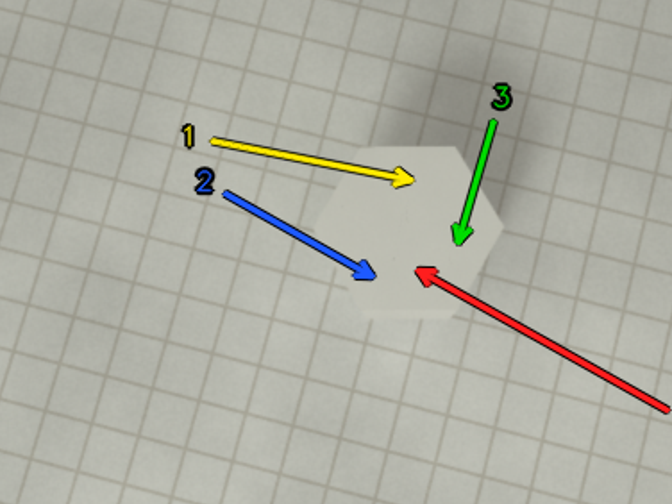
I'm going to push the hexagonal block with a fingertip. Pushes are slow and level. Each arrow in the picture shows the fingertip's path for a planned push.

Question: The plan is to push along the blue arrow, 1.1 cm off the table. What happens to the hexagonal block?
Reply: It slides, and turns counterclockwise by about 30° (seen from above).
